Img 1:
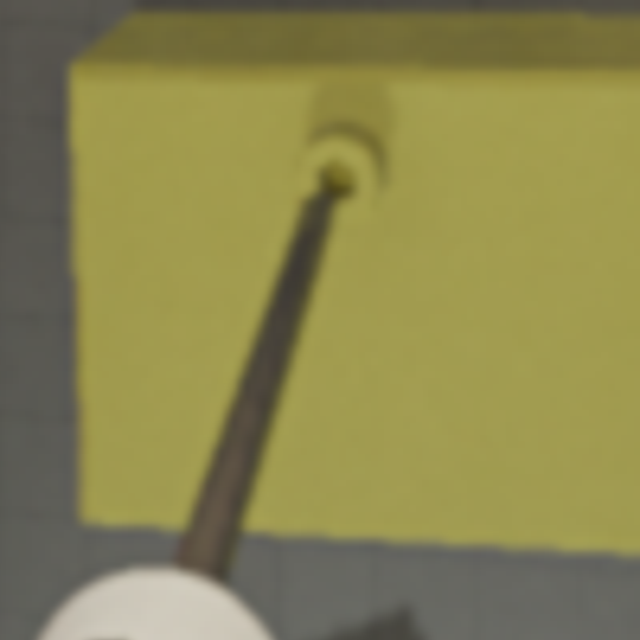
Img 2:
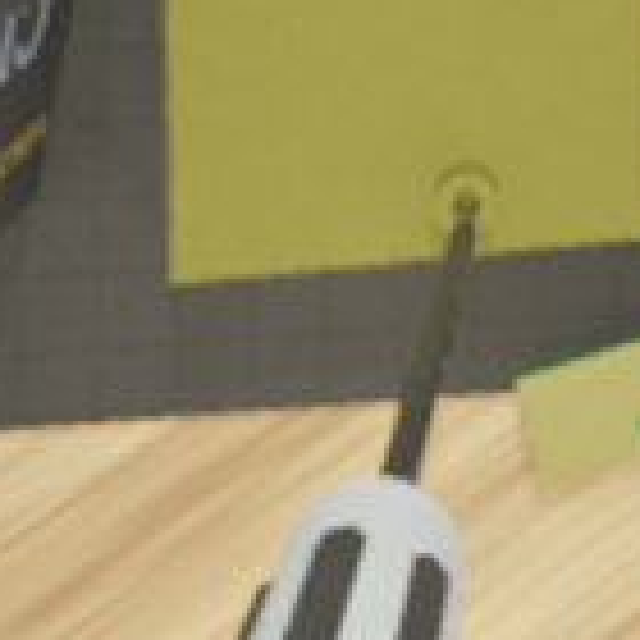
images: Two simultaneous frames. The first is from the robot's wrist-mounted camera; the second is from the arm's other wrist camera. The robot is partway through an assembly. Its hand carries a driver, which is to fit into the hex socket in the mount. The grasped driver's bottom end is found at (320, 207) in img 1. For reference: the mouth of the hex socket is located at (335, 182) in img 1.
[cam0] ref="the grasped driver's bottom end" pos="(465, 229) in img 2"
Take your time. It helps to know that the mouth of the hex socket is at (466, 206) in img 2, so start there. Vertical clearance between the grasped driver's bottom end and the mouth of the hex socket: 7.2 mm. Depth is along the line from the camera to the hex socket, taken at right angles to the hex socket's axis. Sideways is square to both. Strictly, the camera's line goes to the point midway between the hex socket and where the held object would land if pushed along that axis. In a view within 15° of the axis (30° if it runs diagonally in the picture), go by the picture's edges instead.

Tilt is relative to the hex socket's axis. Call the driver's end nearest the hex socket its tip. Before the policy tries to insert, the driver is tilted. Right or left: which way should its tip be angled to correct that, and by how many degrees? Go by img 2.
Left, 5 degrees

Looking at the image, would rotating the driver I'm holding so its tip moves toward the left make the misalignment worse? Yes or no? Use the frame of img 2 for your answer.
No

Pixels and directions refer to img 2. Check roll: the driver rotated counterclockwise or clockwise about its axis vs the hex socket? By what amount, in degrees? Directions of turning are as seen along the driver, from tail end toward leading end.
Unclear from this view: somewhere between 12° clockwise and 28° counterclockwise. A closer look or another angle would help.

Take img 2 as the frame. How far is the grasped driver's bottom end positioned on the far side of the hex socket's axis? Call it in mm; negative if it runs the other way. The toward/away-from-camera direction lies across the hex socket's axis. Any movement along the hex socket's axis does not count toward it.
0.3

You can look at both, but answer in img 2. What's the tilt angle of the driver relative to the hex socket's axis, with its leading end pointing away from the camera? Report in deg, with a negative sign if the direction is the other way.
1
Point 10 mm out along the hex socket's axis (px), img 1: (313, 221)
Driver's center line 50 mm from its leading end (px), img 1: (221, 506)
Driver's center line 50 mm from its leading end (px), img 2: (409, 437)
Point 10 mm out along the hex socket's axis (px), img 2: (464, 235)
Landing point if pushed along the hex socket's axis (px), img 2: (466, 208)
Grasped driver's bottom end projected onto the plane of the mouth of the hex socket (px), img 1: (335, 179)

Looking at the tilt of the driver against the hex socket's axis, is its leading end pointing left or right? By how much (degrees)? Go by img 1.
Left, 5°
